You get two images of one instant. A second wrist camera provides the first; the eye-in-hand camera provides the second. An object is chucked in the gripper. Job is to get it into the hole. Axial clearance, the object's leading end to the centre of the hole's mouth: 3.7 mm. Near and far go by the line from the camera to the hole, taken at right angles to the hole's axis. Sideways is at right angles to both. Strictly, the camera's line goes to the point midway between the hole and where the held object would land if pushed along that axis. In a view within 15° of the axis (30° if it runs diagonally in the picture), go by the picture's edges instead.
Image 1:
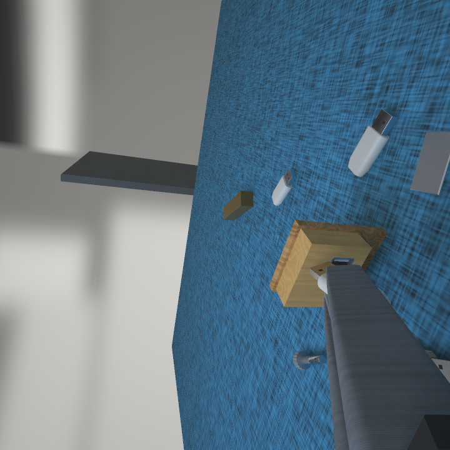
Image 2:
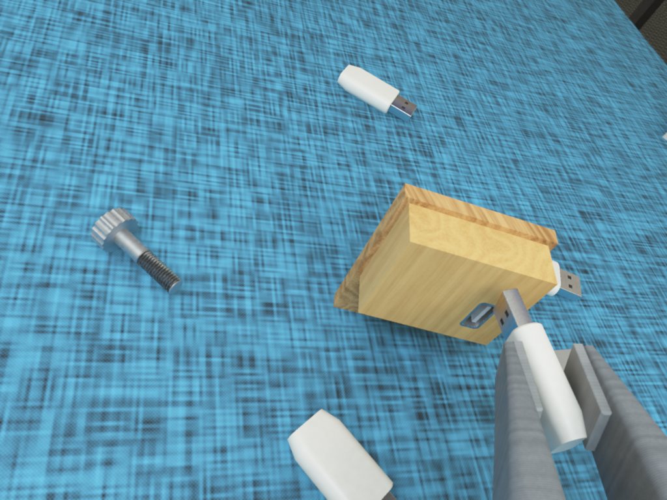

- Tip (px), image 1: [319, 268]
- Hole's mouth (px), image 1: [341, 262]
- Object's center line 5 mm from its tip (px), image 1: [324, 271]
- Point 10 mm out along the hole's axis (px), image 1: [351, 274]
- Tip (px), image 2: [504, 298]
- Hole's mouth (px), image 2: [479, 316]
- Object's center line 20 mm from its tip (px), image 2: [532, 363]
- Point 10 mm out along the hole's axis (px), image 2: [482, 343]
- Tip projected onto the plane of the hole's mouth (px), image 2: [502, 288]
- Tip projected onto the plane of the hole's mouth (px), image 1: [316, 263]
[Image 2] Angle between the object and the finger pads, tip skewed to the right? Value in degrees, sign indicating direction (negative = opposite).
-16
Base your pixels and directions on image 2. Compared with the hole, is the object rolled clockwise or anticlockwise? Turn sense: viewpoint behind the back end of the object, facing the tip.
Anticlockwise
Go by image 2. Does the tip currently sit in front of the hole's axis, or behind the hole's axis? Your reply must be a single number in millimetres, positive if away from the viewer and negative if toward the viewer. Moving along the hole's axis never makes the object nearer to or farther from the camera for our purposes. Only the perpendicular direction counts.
-13.5
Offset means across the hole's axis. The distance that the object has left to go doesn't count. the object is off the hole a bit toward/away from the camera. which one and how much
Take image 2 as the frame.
toward, 13.5 mm
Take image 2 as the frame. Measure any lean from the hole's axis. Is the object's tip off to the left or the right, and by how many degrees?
The left, 13°
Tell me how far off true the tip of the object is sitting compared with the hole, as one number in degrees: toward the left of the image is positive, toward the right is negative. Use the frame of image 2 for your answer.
13°
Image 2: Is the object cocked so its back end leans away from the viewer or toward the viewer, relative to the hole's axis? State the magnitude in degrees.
Away, 11°
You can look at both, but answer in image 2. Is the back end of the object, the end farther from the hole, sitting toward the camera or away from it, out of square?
Away from it
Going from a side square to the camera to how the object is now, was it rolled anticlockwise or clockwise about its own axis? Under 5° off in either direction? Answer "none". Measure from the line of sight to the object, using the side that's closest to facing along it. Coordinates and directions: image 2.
Clockwise
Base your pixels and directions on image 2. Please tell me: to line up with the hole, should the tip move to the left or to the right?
Left
